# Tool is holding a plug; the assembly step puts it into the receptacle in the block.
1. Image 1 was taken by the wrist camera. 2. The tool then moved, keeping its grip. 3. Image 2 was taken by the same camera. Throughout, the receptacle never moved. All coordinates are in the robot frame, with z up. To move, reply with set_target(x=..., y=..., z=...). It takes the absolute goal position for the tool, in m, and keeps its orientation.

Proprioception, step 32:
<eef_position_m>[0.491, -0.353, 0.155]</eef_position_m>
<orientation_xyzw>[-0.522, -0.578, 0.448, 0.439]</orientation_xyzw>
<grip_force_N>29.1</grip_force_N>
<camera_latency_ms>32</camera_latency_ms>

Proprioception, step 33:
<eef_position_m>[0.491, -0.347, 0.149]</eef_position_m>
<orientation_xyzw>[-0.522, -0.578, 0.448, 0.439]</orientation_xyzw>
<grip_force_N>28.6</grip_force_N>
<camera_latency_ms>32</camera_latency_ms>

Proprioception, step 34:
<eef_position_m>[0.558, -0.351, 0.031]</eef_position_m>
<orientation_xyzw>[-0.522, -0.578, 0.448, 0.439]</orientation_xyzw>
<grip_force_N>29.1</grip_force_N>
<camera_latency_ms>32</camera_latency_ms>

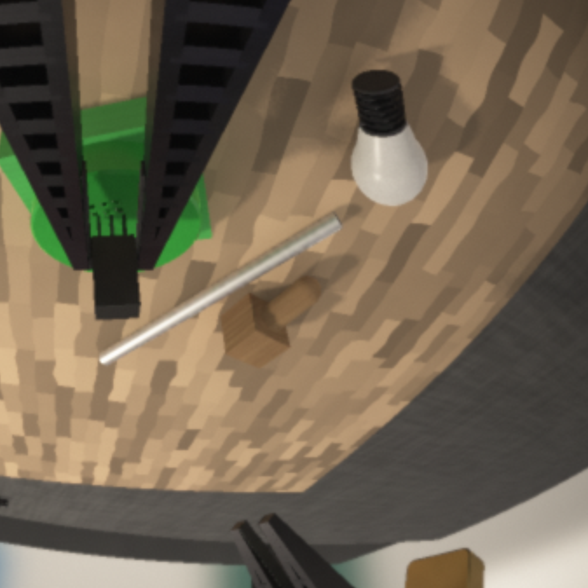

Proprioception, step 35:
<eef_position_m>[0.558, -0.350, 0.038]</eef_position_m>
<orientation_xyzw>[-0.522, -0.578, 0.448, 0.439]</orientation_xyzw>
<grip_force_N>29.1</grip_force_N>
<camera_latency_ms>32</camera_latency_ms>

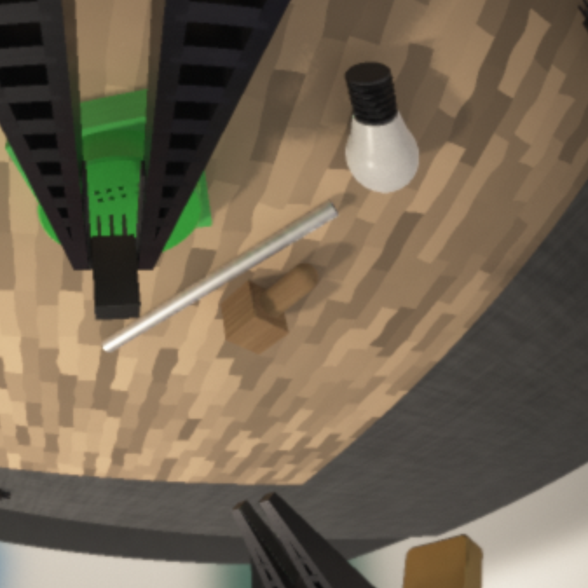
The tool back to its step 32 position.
set_target(x=0.491, y=-0.353, z=0.155)

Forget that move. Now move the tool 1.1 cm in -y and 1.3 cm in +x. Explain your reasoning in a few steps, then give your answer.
Now at [0.558, -0.350, 0.038]
Move by [0.013, -0.011, 0.000]
x: 0.558 + 0.013 = 0.571
y: -0.350 - 0.011 = -0.361
z: 0.038 + 0.000 = 0.038
Answer: set_target(x=0.571, y=-0.361, z=0.038)
